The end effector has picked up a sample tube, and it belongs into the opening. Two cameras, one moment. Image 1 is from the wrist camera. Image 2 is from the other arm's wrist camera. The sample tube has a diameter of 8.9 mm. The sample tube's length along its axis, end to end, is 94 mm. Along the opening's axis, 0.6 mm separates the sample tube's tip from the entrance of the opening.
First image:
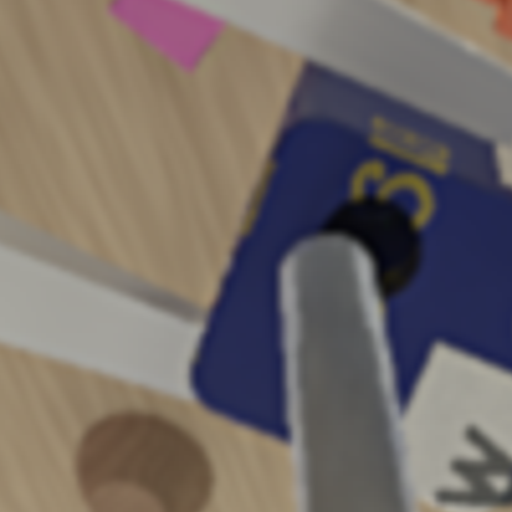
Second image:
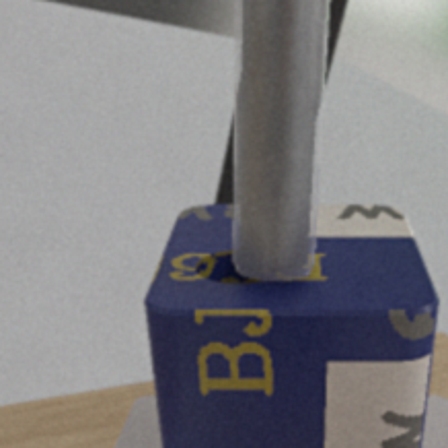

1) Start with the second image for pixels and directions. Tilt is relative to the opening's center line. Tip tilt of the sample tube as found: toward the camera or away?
As found, the tip is tilted 6° toward the camera.

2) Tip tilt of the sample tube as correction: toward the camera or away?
As correction, the tip should be tilted 6° away from the camera.

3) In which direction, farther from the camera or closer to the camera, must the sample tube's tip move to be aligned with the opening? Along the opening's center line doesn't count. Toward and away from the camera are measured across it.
Farther

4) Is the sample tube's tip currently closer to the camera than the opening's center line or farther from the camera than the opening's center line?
Closer

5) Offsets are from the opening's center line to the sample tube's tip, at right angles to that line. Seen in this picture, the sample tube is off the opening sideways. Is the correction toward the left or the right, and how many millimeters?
Toward the left, 3.8 mm

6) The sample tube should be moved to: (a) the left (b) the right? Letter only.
a

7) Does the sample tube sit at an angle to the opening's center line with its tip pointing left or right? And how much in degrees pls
Left, 3 degrees

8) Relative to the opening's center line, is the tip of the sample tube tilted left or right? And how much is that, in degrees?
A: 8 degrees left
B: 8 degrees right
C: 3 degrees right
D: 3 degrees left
D
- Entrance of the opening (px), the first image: (369, 249)
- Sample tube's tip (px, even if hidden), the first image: (326, 276)
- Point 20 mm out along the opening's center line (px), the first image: (364, 309)
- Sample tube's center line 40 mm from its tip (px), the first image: (350, 457)
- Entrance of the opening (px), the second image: (240, 266)
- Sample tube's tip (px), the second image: (273, 270)
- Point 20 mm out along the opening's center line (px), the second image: (232, 75)
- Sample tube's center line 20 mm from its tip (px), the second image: (280, 70)
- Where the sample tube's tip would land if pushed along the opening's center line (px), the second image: (273, 275)
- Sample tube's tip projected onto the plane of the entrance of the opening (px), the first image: (326, 275)

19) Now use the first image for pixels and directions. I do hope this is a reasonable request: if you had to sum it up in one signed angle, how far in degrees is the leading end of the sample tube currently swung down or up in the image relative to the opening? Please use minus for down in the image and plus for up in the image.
+5°

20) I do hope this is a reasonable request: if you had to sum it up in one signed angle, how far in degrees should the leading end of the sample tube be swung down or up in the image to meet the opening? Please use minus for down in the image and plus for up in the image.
-5°
